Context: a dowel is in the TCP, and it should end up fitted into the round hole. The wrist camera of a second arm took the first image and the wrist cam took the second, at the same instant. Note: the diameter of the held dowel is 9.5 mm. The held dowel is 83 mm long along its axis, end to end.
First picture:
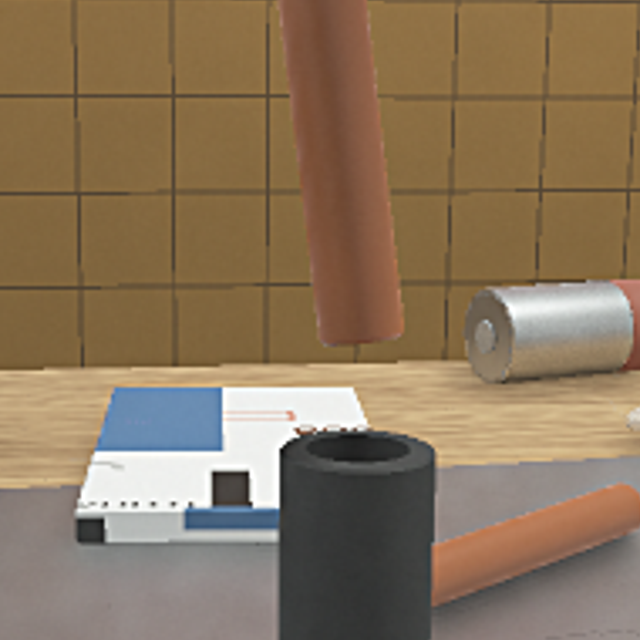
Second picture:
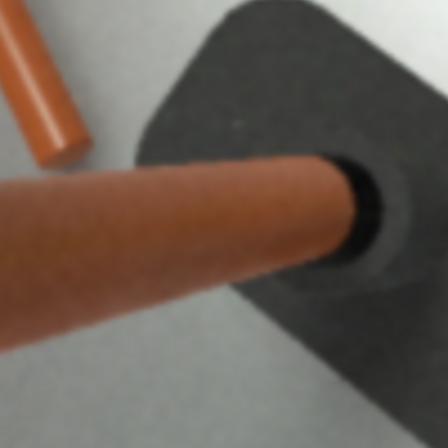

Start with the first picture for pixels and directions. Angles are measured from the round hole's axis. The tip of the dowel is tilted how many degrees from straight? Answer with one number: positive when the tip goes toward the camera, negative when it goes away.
+5°

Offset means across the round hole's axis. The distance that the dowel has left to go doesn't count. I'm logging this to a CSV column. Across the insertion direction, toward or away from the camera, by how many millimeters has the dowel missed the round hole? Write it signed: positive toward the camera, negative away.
1

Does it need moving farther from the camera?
Yes.

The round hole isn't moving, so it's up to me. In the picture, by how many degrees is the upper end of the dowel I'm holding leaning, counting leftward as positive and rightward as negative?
8°

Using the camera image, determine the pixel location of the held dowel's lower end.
(362, 339)

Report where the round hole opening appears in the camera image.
(357, 448)

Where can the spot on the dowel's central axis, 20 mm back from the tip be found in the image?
(340, 158)

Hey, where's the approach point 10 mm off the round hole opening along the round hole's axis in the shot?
(359, 362)

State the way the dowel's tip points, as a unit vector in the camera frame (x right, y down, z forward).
[0.13, 0.98, 0.14]

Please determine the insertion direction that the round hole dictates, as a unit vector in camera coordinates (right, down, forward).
[-0.01, 0.97, 0.23]

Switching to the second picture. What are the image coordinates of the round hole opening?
(326, 211)

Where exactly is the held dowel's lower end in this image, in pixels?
(305, 207)

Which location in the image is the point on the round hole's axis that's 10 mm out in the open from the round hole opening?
(303, 207)

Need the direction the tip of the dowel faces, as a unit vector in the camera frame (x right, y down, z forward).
[0.46, -0.15, 0.88]

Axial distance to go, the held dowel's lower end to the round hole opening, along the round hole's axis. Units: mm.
13 mm

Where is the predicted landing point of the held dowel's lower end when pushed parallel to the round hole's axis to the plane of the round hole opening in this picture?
(334, 211)

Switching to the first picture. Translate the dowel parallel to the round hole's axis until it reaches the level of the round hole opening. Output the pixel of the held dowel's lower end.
(360, 450)

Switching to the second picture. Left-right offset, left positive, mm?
-1 mm

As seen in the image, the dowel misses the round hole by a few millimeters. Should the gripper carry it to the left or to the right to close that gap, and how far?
To the left, 1 mm

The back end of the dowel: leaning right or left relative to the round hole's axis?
Left

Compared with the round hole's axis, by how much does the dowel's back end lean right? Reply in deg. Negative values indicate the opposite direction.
-7
